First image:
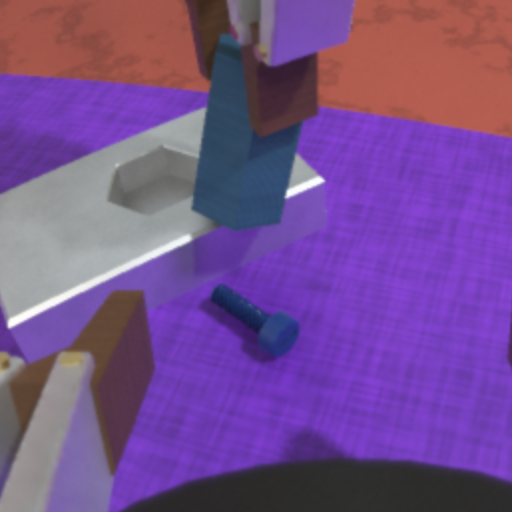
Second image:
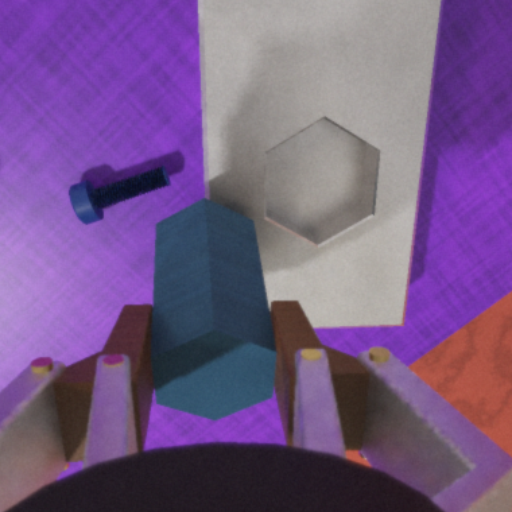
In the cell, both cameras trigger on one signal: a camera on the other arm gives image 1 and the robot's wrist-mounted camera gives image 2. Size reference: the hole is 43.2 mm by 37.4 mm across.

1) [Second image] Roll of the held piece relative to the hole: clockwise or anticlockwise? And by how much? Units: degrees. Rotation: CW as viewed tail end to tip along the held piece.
0°

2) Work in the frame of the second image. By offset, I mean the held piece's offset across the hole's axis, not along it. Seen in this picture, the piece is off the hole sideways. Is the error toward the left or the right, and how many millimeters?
Toward the left, 43.6 mm

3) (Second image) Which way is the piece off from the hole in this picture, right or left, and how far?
Left, 43.6 mm

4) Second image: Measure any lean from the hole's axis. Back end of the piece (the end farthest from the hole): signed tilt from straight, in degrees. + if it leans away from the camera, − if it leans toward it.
18°

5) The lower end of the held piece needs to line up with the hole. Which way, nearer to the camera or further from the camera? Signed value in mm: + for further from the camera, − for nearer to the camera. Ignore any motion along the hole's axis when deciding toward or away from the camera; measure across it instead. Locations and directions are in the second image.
-4.2

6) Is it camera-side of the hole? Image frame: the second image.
No.

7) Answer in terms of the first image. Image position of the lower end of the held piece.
(237, 203)

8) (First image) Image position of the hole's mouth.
(155, 178)

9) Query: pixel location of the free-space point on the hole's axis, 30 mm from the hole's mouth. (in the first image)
(140, 117)

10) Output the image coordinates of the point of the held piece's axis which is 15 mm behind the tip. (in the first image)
(243, 167)

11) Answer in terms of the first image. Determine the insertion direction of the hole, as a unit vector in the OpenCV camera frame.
[0.00, 0.66, 0.75]

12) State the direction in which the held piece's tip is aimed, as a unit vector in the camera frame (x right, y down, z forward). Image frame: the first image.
[-0.25, 0.77, 0.58]

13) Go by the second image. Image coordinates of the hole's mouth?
(321, 185)

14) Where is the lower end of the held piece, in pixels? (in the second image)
(205, 244)

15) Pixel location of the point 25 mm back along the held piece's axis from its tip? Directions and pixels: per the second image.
(209, 293)

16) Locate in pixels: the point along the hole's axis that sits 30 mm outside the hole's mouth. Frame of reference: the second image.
(339, 207)

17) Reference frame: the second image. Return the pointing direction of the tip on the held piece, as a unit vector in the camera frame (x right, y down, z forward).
[-0.09, -0.68, 0.73]

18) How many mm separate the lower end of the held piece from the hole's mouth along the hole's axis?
6.1 mm

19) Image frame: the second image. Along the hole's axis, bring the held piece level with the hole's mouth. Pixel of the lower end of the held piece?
(205, 239)

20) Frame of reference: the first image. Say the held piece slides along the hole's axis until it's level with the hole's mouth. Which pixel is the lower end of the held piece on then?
(239, 215)
